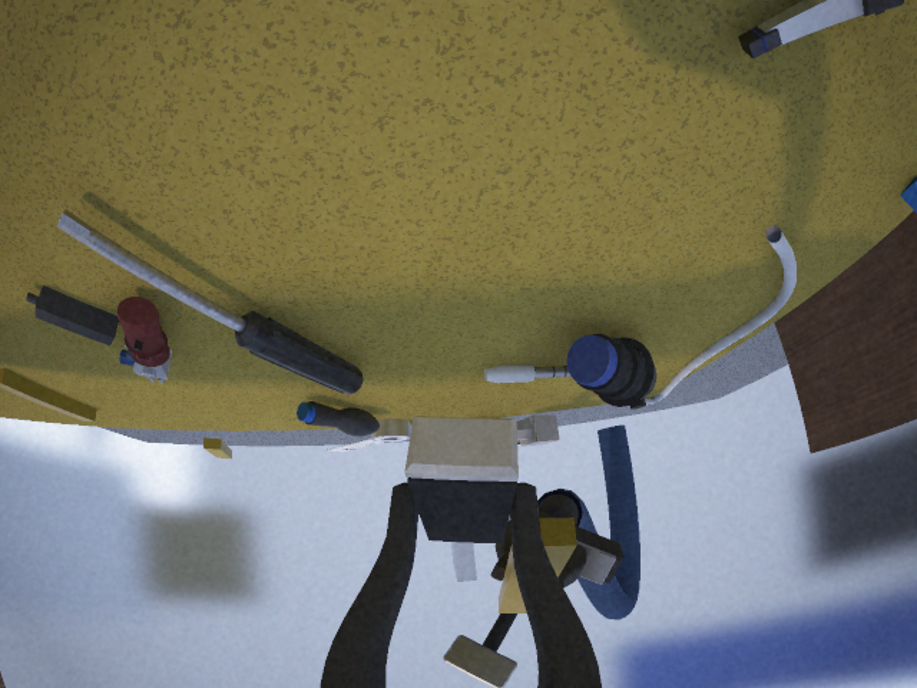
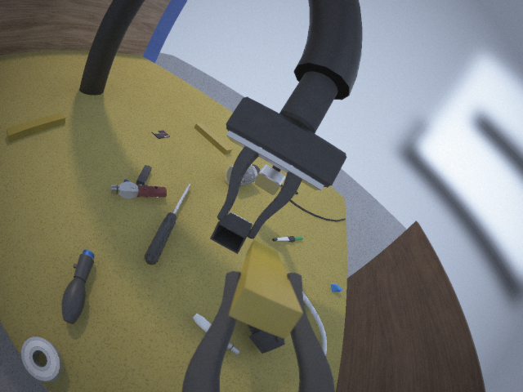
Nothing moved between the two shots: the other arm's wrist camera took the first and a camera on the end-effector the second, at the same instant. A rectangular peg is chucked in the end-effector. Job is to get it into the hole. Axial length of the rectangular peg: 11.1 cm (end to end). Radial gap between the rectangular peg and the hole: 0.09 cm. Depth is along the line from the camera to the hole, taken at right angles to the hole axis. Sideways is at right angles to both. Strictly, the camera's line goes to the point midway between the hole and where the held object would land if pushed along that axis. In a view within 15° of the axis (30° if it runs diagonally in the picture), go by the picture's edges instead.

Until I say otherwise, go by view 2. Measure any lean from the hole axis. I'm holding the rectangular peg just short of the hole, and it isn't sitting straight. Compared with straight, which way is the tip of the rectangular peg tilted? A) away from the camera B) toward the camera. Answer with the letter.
A
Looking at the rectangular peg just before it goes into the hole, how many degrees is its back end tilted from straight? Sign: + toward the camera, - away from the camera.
+8°
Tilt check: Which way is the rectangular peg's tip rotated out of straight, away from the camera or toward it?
The tip is rotated 8° away from the camera.
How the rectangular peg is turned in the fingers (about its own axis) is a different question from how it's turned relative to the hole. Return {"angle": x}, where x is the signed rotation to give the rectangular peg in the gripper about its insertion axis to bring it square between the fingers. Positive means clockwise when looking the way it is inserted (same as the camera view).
{"angle": -26}
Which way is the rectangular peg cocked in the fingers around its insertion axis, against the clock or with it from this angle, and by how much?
With the clock, 26°
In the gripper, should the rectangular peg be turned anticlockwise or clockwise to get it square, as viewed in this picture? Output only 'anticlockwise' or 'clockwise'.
anticlockwise
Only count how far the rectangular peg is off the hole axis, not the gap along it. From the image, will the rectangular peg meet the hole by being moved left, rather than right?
Yes
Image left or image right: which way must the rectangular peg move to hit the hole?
Image left
